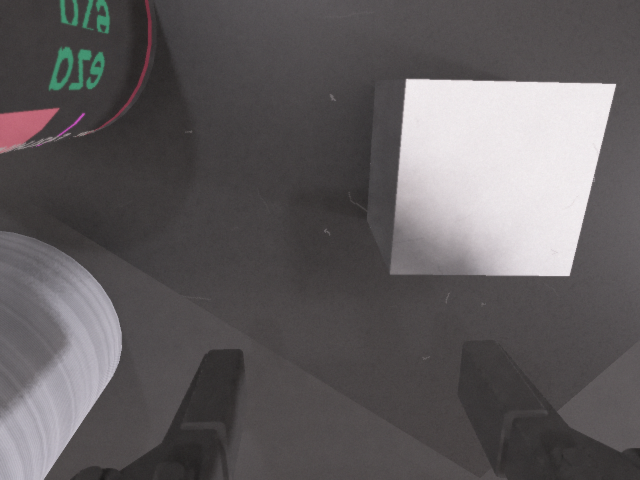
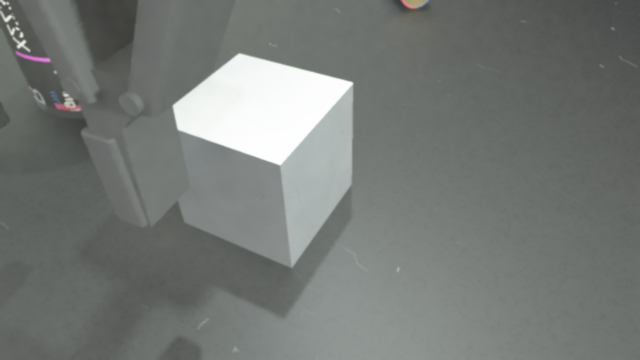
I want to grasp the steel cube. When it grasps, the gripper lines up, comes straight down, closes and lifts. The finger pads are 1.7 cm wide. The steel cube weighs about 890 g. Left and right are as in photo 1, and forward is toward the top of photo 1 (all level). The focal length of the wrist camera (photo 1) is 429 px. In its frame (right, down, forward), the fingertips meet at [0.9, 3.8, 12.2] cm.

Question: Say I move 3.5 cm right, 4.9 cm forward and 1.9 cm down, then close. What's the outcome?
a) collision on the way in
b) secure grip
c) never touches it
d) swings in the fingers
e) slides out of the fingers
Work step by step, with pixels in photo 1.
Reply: Open fingertips: [365, 191] and [575, 184]
Their height above the table: 3.1 cm
Way in: clear.
The fingers overlap it by 1.7 cm from their tips.
Width at the pads: 4.9 cm
Once gripped, the pads press on it head-on.
Weight: about 890 g
Center of mass: [462, 167], 0.5 cm horizontally from the middle of where it's gripped
The pads can hold that.
Answer: b

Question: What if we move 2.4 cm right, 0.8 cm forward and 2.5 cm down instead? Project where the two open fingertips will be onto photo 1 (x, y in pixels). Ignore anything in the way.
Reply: [326, 306] and [507, 300]

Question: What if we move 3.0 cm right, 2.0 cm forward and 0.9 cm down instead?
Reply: [349, 296] and [558, 289]

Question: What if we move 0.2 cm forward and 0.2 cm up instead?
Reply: [244, 376] and [463, 368]
